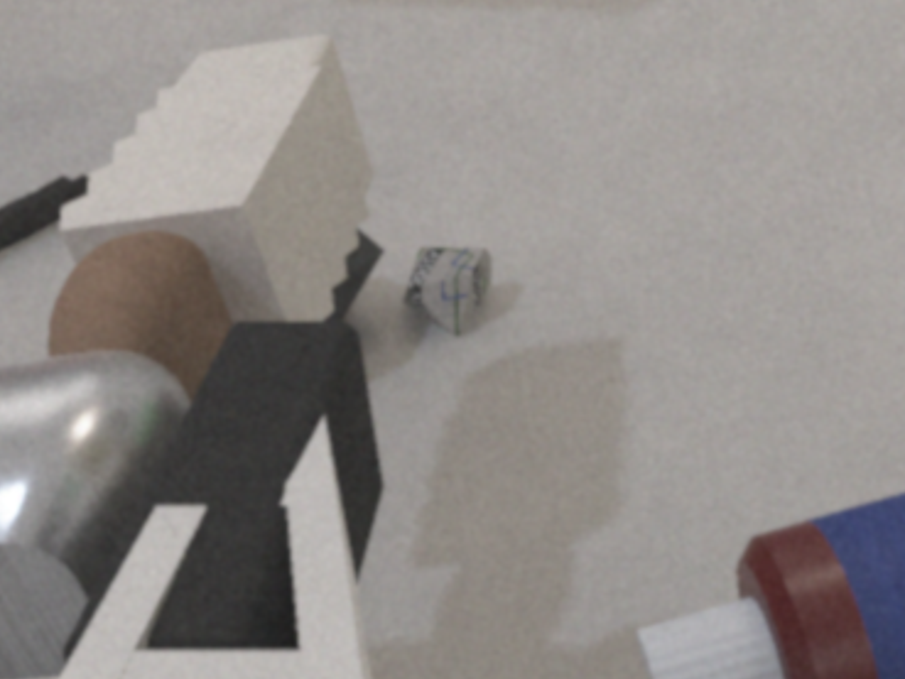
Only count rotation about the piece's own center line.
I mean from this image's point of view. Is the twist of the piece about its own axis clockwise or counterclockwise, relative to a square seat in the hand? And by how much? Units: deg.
counterclockwise, 8.4°
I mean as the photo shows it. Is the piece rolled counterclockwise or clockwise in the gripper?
counterclockwise
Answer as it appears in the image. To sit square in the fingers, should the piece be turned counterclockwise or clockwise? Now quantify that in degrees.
clockwise, 8.4°
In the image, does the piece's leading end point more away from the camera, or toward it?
away
